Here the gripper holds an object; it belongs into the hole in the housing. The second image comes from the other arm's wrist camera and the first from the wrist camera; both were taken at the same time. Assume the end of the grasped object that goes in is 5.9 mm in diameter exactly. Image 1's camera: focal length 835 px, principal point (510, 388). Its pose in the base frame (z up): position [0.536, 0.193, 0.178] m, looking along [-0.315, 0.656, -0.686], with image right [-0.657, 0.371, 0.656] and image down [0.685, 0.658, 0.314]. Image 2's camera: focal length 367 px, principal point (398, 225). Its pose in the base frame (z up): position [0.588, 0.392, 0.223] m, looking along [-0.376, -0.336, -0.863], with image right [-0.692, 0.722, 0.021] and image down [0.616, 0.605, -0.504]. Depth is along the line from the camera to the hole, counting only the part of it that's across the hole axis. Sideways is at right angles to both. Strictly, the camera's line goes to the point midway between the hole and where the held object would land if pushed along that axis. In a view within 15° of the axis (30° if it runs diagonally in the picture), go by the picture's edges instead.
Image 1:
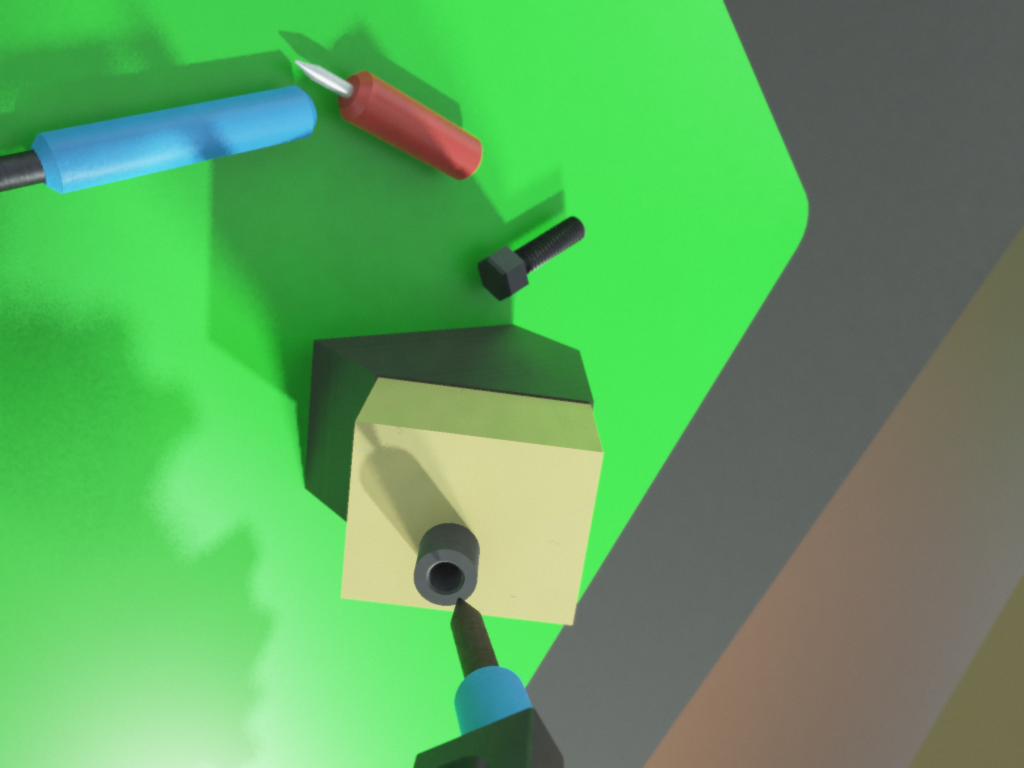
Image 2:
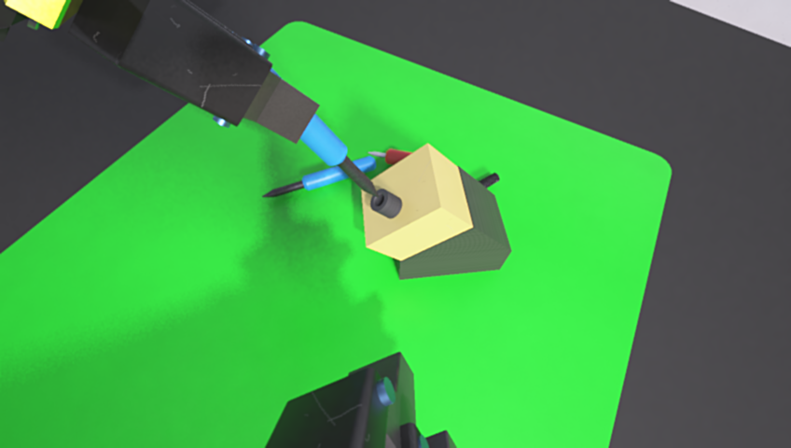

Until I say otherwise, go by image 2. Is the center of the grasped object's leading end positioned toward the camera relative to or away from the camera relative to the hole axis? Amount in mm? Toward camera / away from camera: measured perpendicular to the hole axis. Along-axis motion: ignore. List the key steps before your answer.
Image 2: tip at (378, 196), hole at (378, 199)
Image 1: tip at (459, 599), hole at (445, 578)
Let g be the gap along the axis, d the offset away from image 2's camera, and s the offset downward in image 2
s ≈ -1.2 mm
In image 2 it looks 1.0 mm out along the axis: 0.77 g + 0.64 d = 1.0
In image 1 it looks 3.5 mm out along the axis: 0.52 g - 0.61 d + 0.6 s = 3.5
Solving: g = 4.1 mm, d = -3.4 mm
Answer: toward, 3.4 mm
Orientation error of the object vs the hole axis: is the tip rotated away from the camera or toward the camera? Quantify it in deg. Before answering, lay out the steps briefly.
If it were straight, the object would be seen about 51° from end-on
It's seen about 49° from end-on
Its rear end leans 51 - 49 = 2° toward the camera, so its tip points away from the camera
Answer: away, 2°
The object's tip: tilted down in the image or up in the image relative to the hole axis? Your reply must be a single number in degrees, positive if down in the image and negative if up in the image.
13
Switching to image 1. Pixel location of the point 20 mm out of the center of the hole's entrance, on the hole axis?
(435, 640)
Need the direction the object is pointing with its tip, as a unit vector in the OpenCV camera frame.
[-0.20, -0.22, 0.96]
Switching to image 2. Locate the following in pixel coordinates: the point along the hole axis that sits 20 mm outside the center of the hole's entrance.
(349, 183)
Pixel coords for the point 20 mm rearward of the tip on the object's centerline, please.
(353, 172)
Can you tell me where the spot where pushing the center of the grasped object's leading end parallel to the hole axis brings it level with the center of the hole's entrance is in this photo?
(384, 199)
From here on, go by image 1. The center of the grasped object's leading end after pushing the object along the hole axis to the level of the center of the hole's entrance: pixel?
(460, 587)
